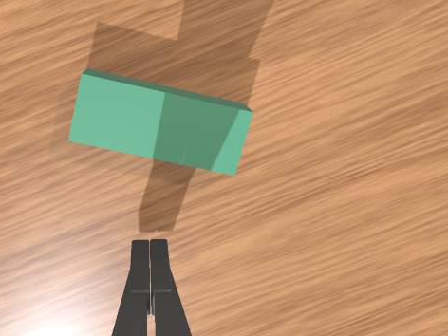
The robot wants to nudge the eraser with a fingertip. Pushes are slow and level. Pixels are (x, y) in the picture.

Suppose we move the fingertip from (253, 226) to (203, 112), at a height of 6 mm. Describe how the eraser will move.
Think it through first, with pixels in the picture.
In the picture, it goes mostly up.
The center of mass is at (160, 121).
The push's line passes right of the center of mass.
Pushing up, right of the center of mass, turns it counterclockwise.
Answer: It slides, and turns counterclockwise by about 30° (seen from above).
